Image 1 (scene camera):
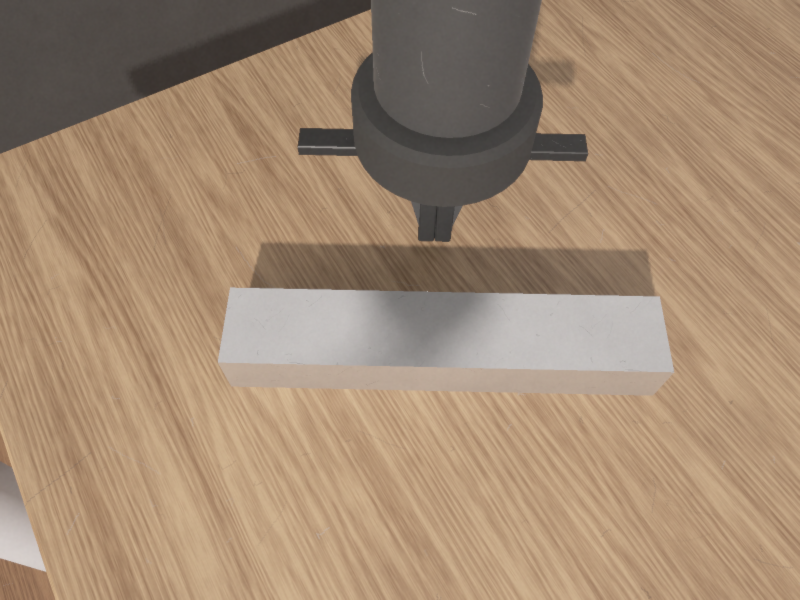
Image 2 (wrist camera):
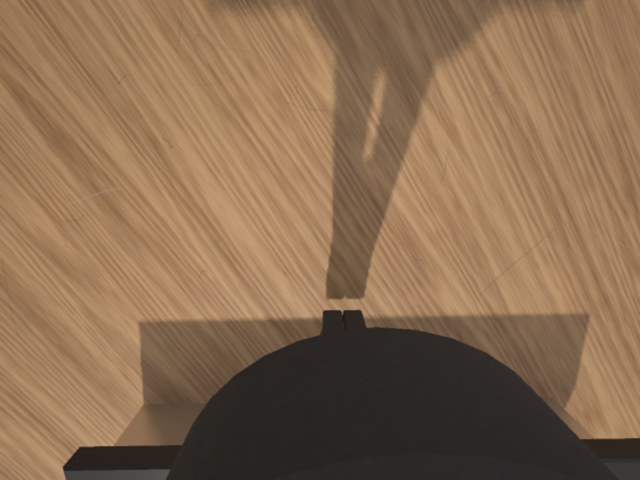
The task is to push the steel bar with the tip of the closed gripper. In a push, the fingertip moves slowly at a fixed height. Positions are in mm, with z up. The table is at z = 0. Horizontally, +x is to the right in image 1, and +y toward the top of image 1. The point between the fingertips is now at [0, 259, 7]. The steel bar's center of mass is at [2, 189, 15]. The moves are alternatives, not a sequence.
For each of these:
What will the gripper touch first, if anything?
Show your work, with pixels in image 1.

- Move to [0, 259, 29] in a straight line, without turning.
Path of the gripper's tip: [434, 234] to [436, 210]
Height above the table: 7 mm to 29 mm
Nothing is in the way.
Answer: Nothing

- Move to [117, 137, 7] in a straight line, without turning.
Path of the gripper's tip: [434, 234] to [690, 450]
Height above the table: 7 mm to 7 mm
After 64 mm, a finger hits the steel bar at [545, 294].
Answer: The steel bar

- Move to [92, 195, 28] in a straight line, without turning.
Path of the gripper's tip: [434, 234] to [630, 319]
Height above the table: 7 mm to 28 mm
After 82 mm, a finger hits the steel bar at [591, 295].
Answer: The steel bar
